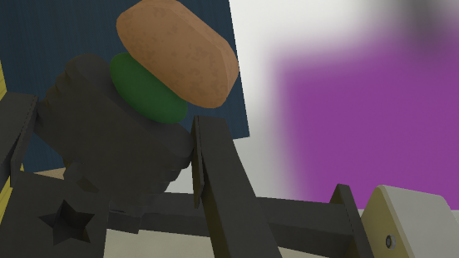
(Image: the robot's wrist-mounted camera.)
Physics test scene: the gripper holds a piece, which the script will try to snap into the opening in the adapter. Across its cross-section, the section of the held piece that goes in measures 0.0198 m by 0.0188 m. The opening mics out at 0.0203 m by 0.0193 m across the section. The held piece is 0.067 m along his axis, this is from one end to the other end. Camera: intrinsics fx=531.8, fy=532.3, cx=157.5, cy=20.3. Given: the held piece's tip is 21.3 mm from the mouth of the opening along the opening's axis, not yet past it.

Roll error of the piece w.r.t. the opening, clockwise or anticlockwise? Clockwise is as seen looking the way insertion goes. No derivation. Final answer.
clockwise
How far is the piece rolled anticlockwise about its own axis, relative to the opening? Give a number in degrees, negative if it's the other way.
-21
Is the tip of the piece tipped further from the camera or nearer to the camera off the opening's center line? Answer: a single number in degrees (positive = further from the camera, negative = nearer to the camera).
0
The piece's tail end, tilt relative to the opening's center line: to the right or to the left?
right
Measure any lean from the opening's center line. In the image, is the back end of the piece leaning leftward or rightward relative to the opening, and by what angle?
Rightward, 19°
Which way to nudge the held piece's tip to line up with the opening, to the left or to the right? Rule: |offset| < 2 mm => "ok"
ok
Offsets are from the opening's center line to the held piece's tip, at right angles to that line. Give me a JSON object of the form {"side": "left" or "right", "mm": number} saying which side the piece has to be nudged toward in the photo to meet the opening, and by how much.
{"side": "right", "mm": 1.4}
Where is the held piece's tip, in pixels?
[77, 175]
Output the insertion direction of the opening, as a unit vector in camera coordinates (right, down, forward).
[-0.27, 0.86, 0.43]
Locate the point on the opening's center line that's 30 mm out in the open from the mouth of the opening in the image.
[86, 157]
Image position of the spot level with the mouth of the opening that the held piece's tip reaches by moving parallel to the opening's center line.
[64, 220]
